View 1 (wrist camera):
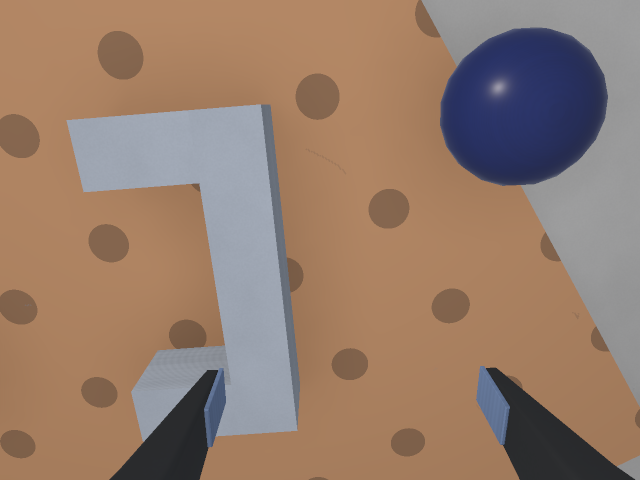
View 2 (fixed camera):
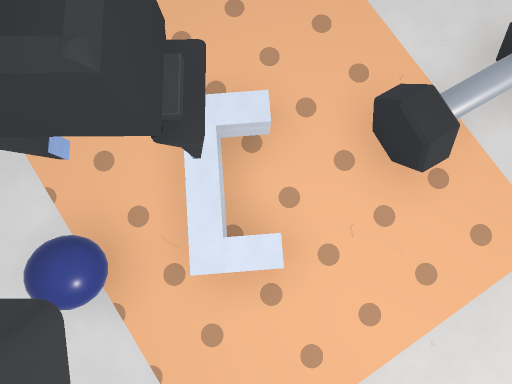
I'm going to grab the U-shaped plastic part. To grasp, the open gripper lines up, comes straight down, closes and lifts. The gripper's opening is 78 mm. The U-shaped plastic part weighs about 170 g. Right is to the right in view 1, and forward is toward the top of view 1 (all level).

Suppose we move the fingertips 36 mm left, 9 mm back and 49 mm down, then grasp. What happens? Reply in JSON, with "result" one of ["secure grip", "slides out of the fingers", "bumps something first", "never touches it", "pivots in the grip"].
{"result": "secure grip"}
